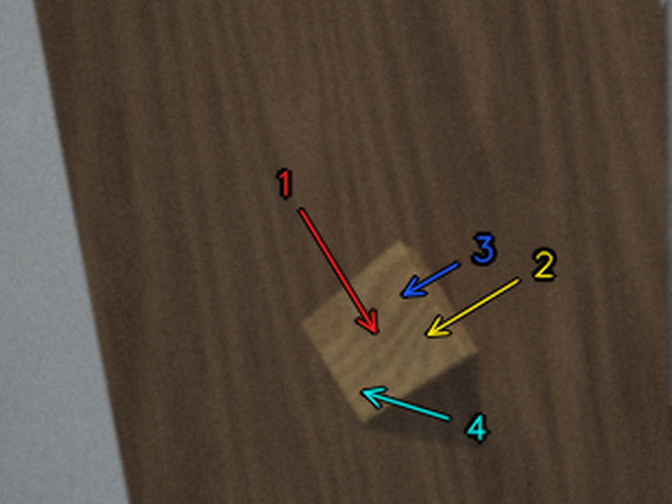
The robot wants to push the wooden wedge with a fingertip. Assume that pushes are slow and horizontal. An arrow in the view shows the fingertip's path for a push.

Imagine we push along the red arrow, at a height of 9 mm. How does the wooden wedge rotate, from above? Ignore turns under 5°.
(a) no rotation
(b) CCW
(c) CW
b
